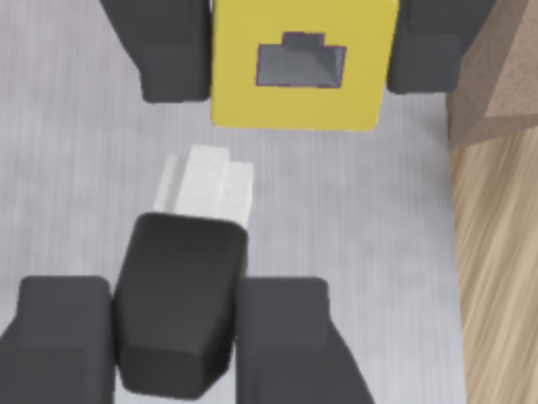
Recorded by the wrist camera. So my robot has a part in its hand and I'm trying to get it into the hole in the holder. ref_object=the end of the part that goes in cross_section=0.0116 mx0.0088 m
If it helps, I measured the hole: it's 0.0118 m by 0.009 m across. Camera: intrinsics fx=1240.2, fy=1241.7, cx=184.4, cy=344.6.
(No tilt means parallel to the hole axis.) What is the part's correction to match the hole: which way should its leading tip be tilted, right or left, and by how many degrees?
Left, 8.5 degrees
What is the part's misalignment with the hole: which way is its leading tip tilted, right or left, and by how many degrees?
Right, 8.5 degrees
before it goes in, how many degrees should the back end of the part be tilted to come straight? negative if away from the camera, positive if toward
-4.5°
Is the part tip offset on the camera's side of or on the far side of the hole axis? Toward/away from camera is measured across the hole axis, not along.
Far side
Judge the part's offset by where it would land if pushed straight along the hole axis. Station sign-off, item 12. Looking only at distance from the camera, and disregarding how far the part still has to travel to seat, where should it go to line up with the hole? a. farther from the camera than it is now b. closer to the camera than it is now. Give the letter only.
b
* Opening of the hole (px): (300, 66)
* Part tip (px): (210, 177)
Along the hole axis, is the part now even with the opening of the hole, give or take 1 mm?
No
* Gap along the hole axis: 20 mm
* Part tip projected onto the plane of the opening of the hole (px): (211, 82)
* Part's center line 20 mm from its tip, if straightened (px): (209, 286)
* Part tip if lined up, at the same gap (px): (305, 161)
